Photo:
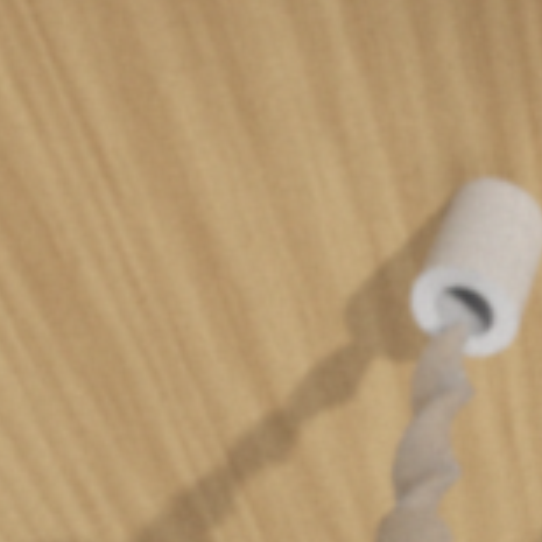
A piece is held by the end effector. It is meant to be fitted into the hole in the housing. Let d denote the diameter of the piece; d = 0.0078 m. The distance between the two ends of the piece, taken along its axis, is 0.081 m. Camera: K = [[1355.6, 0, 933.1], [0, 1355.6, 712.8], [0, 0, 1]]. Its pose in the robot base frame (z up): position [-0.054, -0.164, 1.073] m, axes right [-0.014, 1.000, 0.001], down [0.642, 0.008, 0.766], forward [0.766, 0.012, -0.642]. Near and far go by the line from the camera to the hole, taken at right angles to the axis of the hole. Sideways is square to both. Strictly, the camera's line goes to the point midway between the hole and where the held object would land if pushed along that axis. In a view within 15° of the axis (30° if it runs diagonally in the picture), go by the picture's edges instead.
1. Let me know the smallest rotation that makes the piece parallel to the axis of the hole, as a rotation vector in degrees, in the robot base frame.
[10, 8, 0]
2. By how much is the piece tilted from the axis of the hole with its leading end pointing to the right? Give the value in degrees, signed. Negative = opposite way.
-4
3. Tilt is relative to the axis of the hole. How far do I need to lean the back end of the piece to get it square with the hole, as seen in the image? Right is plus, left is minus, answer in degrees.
-4°
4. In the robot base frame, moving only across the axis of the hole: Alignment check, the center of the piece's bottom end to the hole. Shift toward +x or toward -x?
-x
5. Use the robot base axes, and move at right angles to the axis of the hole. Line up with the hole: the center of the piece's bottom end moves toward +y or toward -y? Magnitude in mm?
+y, 1 mm
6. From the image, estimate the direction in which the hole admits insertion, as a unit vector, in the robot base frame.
[0.00, 0.00, -1.00]
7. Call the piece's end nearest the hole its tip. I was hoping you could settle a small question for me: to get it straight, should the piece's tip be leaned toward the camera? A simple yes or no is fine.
Yes
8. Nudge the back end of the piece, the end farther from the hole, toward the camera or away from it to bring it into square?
Away from it
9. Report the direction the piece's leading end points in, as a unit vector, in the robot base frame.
[0.14, -0.17, -0.98]
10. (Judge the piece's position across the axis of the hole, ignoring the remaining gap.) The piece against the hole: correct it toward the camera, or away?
toward the camera
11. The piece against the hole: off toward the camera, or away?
away
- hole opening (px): (464, 312)
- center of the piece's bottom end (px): (451, 345)
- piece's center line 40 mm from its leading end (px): (420, 508)
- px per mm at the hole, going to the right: 8.0
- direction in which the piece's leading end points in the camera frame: [-0.17, -0.66, 0.73]
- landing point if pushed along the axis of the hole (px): (460, 322)
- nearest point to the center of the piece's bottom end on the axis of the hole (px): (456, 335)
